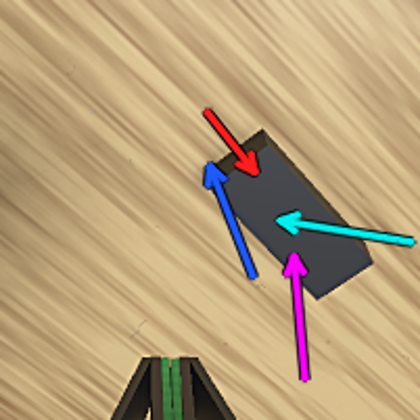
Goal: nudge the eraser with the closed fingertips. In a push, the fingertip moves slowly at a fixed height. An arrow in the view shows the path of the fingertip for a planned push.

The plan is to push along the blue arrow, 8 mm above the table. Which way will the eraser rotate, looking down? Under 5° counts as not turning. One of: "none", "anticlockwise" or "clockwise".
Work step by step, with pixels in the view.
The push goes from (253, 276) to (209, 166).
In the view, it goes mostly up.
The center of mass is at (290, 217).
The push's line passes left of the center of mass.
Pushing up, left of the center of mass, turns it clockwise.
Answer: clockwise
